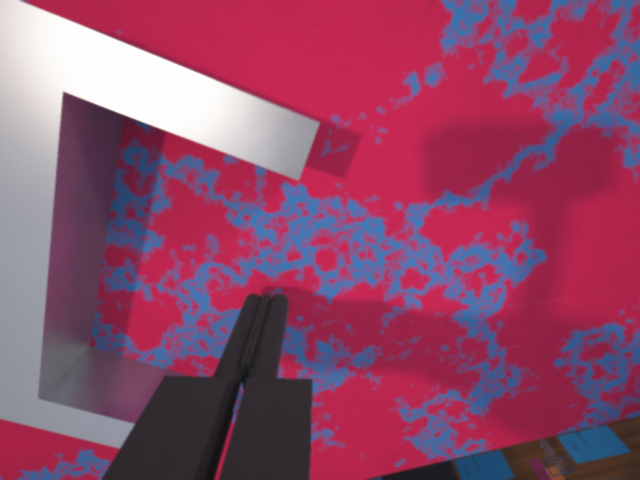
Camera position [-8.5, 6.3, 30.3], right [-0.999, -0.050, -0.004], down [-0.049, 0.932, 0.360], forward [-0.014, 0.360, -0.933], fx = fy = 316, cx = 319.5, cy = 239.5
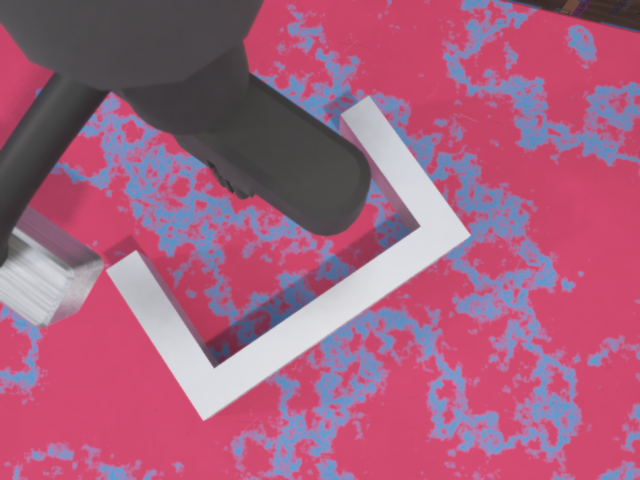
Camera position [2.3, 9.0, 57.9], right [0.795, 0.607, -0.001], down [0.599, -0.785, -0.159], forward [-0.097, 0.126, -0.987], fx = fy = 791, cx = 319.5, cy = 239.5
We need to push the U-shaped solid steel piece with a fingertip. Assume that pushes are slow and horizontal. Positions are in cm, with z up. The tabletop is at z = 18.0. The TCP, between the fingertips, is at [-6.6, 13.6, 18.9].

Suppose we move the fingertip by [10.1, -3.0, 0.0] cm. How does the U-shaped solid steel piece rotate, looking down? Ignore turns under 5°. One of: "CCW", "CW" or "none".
none
